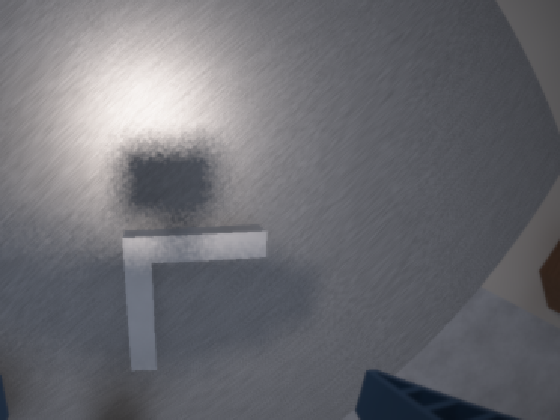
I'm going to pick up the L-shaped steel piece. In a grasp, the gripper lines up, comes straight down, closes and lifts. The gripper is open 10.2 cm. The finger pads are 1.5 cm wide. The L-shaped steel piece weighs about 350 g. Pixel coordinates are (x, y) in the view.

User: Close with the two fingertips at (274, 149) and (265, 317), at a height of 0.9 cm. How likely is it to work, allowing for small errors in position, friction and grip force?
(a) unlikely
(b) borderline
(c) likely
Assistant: b
